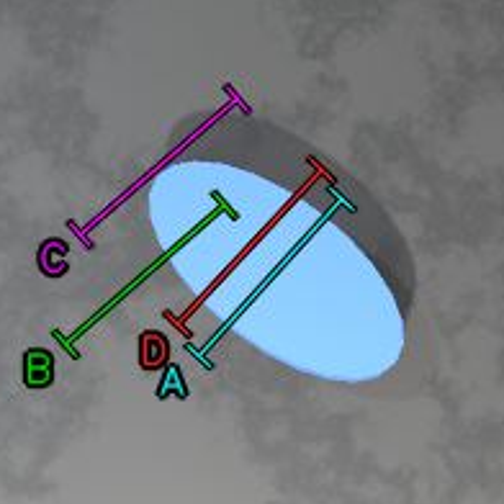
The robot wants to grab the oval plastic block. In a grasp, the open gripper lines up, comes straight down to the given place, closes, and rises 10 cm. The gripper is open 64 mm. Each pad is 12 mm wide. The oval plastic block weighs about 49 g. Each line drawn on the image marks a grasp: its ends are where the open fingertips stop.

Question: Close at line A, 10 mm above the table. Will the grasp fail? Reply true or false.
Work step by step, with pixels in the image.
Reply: Open fingertips: (198, 356) and (341, 199)
Way in: clear.
The fingers overlap it by 9 mm from their tips.
Width at the pads: 41 mm
Once gripped, the pads press on it head-on.
Weight: about 49 g
Center of mass: (276, 273), 0 mm horizontally from the middle of where it's gripped
The pads can hold that.
Answer: false
